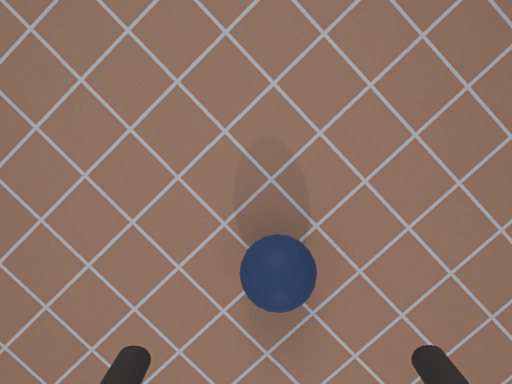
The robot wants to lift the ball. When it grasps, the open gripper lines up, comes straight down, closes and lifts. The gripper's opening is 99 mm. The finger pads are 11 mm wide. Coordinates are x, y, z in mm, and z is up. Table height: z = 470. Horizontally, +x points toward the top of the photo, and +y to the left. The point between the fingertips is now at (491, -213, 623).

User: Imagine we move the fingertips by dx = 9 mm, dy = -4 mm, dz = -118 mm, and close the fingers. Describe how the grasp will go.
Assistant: It slips out as the fingers close.

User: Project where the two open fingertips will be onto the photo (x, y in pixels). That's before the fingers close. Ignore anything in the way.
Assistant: (203, 248) and (355, 248)

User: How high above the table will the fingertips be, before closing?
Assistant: 35 mm

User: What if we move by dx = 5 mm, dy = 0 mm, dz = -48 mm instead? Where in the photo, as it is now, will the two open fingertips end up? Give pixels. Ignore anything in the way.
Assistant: (175, 297) and (377, 296)

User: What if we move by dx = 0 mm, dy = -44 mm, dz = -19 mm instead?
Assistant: (264, 335) and (498, 334)

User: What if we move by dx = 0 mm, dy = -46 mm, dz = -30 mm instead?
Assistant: (270, 324) and (491, 323)
